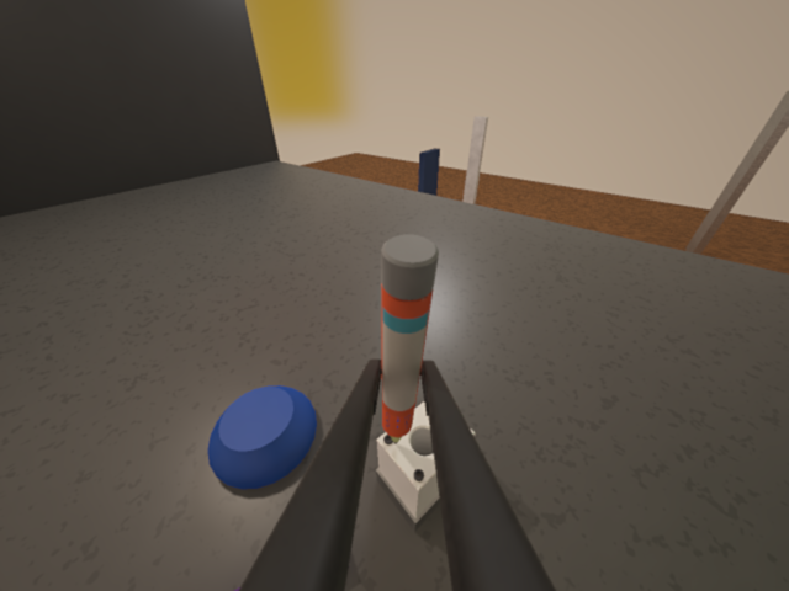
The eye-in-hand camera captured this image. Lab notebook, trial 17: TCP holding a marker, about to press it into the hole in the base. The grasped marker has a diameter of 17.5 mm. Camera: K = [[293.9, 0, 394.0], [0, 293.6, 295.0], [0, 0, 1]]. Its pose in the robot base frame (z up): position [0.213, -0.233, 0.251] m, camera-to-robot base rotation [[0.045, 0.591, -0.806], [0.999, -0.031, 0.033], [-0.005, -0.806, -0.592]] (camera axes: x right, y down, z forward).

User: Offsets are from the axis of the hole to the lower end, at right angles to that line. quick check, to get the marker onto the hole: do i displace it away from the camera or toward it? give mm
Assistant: away from the camera, 4.1 mm
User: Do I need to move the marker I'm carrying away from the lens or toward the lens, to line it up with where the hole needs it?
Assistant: I need to move it away from the lens.
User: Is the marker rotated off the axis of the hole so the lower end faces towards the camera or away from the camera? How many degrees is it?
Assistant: Away, 6 deg
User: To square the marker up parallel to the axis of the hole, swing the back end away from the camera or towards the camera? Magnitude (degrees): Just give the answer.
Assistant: Away, 6 deg
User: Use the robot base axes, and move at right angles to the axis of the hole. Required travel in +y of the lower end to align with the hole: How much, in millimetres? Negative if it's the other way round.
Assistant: 18.5
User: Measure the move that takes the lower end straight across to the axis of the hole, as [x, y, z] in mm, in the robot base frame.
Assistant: [-1.6, 18.5, 0.0]
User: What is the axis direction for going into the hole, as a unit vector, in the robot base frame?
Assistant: [0.00, 0.00, -1.00]
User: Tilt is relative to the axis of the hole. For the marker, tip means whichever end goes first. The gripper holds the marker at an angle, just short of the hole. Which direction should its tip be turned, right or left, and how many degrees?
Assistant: Right, 2 degrees
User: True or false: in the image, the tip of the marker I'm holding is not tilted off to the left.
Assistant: False
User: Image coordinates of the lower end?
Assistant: (395, 442)
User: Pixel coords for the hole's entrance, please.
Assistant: (424, 440)
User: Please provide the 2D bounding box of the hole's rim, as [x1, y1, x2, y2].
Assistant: [410, 427, 438, 455]
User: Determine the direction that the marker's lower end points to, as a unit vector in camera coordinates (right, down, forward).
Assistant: [-0.03, 0.74, 0.67]
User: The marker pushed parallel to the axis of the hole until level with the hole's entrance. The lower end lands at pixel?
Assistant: (395, 444)
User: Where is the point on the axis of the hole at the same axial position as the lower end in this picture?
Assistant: (424, 439)
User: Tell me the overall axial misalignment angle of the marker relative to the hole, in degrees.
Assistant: 6 deg
